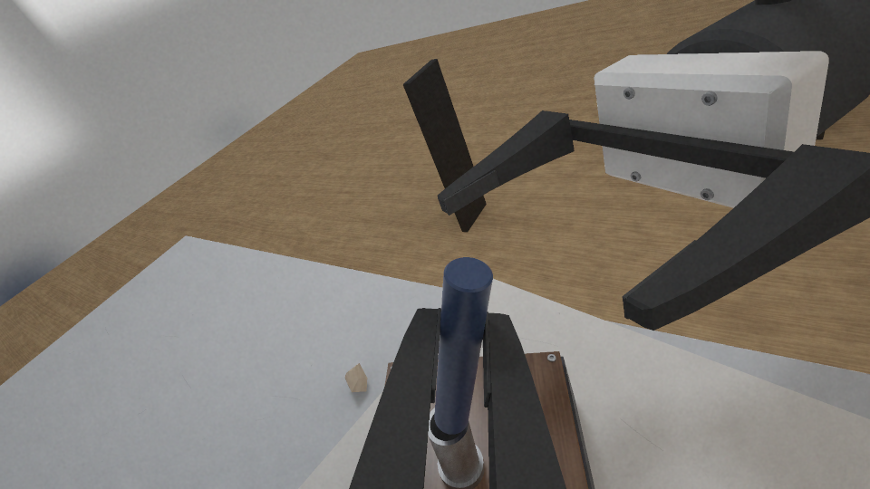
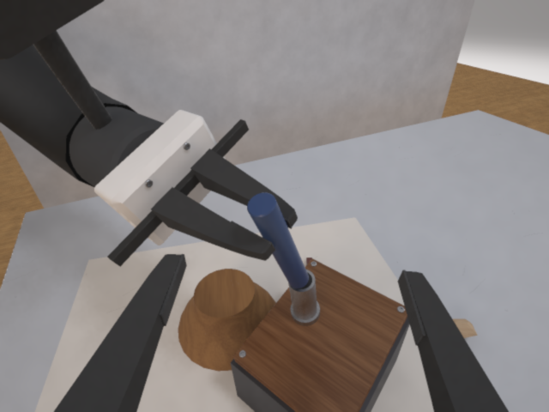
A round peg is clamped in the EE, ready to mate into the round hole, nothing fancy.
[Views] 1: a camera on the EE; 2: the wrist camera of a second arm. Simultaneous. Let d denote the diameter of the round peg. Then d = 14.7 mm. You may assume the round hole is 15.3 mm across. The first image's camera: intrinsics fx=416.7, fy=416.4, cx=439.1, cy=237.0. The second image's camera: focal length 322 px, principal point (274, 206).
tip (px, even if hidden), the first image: (451, 418)
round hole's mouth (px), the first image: (446, 423)
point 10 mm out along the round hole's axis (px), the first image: (443, 412)
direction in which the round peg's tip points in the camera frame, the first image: [-0.04, 0.76, 0.64]
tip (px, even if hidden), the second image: (298, 278)
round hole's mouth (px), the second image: (301, 279)
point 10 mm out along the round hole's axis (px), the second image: (300, 271)
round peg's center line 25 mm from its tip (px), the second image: (290, 262)
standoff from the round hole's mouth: 5 mm
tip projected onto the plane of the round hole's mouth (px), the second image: (299, 282)
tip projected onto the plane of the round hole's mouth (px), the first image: (453, 423)
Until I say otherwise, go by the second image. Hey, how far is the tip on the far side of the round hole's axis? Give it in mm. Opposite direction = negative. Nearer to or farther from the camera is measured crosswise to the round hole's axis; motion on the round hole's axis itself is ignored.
-2
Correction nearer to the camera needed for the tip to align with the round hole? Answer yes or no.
no
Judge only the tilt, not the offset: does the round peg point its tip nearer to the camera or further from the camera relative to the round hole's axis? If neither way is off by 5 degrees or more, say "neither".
further
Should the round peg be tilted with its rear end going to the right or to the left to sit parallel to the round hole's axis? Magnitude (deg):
right, 8 degrees
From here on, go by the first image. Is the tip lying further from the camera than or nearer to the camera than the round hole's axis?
nearer
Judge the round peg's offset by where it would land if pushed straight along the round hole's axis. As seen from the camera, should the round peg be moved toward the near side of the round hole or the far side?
far
